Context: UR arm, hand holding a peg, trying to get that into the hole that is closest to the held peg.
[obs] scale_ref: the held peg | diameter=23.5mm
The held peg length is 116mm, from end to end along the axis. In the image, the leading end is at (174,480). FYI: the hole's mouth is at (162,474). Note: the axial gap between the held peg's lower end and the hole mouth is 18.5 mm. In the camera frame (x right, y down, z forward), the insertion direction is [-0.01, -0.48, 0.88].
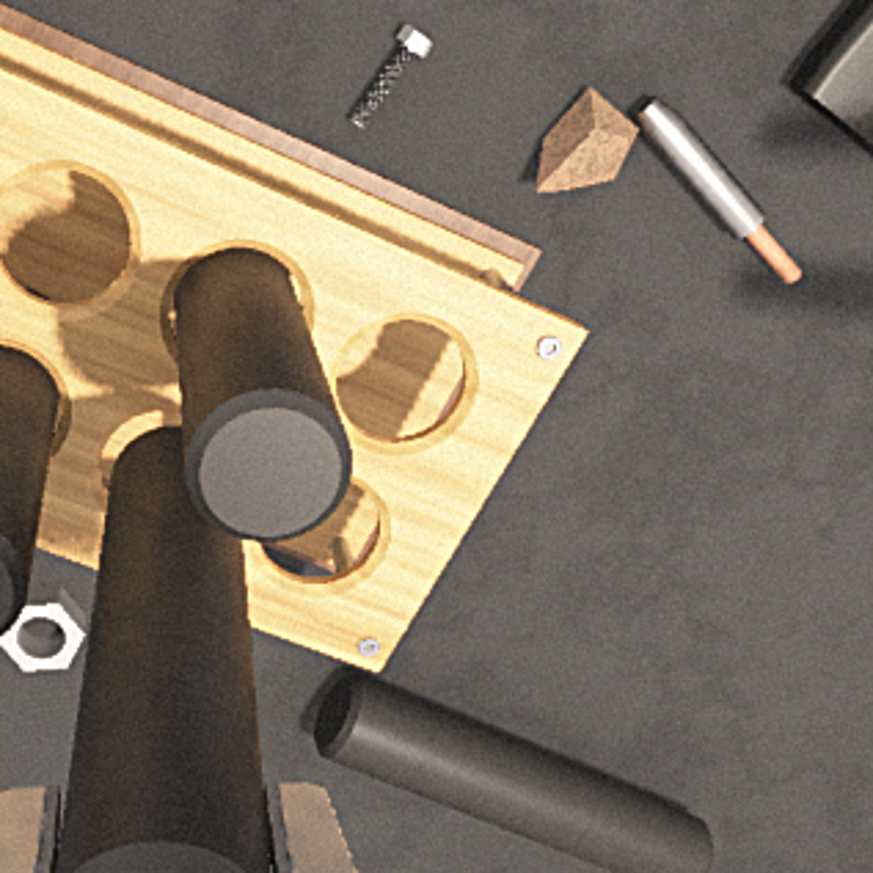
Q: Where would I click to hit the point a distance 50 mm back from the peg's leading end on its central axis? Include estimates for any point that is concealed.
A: (170,617)
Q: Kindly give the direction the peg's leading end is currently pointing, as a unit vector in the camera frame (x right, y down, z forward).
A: [0.02, -0.47, 0.88]
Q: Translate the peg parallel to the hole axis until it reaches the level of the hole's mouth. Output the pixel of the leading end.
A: (172,440)
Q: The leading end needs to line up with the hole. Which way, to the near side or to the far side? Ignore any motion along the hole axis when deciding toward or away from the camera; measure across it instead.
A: Far side
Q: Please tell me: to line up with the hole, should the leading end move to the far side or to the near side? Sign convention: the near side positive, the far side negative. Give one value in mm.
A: -7
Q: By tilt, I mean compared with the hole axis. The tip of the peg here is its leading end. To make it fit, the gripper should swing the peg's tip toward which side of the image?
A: Left
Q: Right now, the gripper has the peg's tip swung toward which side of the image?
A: Right
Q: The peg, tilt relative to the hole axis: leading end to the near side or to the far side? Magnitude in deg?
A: Far side, 1°
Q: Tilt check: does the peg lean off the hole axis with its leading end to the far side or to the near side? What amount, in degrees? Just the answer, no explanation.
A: Far side, 1°
